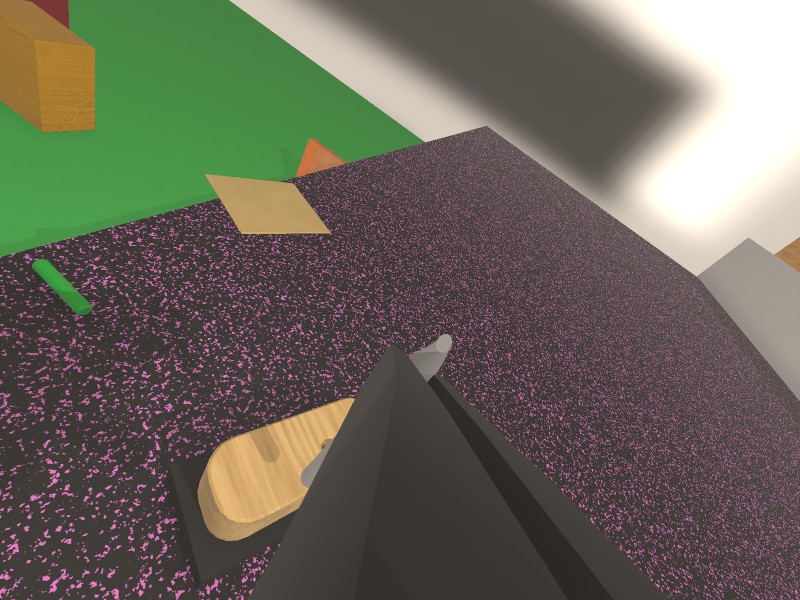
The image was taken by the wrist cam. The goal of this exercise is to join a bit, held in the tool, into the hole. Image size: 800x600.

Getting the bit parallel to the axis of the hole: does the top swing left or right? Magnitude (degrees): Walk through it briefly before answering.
Lower end at (309, 478)
50 mm back along its center line: (393, 394)
If it were straight, that would be at (388, 385)
The difference has a component of 4.6 px right
At about 4.39 px/mm, that's 4.6 / 4.39 = 1.0 mm
Its top leans asin(1.0 / 50) = 1° that way, so its lower end points left
Answer: left, 1 degree
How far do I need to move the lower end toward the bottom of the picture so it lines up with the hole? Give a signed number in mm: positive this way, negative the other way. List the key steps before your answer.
Lower end at (309, 478), hole at (330, 446)
Gap along the axis ≈ 14.6 mm
Pushed straight in, it lands at (294, 496)
Its miss has a component of 56.6 px toward the bottom of the picture
Scale that way ≈ 3.01 px/mm
Offset = 56.6 / 3.01 = 18.8 mm
Answer: -18.8
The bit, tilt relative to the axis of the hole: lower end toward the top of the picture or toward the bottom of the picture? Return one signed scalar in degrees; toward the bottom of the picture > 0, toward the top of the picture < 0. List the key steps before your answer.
Lower end at (309, 478)
50 mm back along its center line: (393, 394)
If it were straight, that would be at (388, 385)
The difference has a component of 7.1 px toward the bottom of the picture
At about 3.94 px/mm, that's 7.1 / 3.94 = 1.8 mm
Its top leans asin(1.8 / 50) = 2° that way, so its lower end points toward the top of the picture
Answer: -2
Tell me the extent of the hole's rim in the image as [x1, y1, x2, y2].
[321, 437, 338, 455]
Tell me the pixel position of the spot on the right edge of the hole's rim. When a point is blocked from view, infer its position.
(338, 448)
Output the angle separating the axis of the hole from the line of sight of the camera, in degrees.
32 degrees
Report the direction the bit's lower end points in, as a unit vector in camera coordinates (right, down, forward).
[-0.50, 0.64, 0.59]
